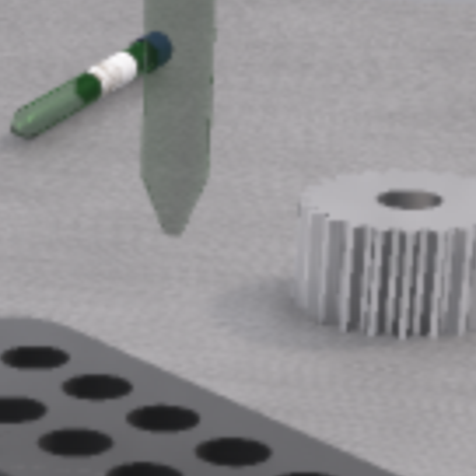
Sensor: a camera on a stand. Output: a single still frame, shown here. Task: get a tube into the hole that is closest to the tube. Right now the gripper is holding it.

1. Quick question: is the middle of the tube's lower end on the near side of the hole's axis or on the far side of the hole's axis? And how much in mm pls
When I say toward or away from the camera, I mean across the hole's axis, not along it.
0 mm
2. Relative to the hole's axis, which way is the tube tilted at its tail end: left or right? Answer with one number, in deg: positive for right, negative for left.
0
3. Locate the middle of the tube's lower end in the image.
[172, 234]
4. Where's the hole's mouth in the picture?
[162, 418]
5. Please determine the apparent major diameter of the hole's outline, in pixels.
75 px
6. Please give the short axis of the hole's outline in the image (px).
27 px
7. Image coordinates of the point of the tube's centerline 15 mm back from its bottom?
[176, 118]
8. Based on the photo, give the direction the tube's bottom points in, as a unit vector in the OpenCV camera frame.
[0.03, 0.87, 0.48]
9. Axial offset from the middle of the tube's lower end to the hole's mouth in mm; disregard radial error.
25 mm
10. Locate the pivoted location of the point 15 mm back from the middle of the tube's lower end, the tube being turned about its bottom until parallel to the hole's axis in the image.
[177, 118]
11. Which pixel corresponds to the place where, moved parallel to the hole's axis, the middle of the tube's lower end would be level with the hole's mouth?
[165, 417]
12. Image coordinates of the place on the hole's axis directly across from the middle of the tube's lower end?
[169, 234]
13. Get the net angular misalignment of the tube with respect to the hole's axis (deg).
0 degrees
